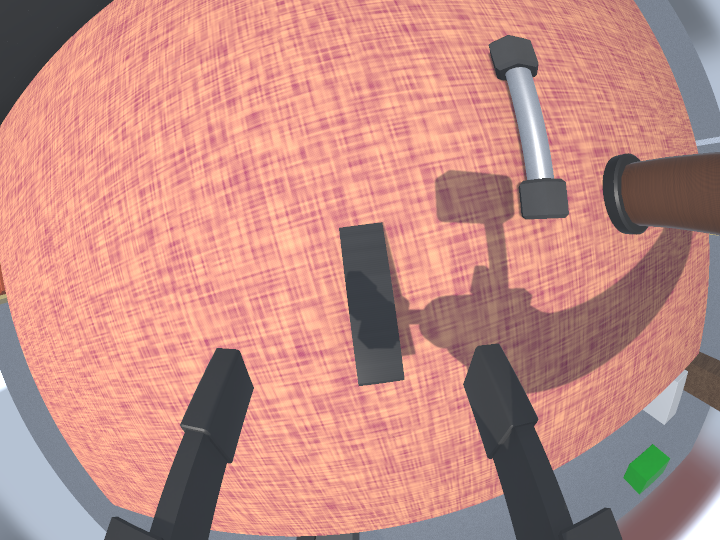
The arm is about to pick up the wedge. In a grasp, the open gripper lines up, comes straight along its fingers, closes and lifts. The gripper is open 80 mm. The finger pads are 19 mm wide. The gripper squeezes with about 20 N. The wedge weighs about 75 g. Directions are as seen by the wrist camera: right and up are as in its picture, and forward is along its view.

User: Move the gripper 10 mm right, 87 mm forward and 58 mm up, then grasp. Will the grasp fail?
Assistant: Yes
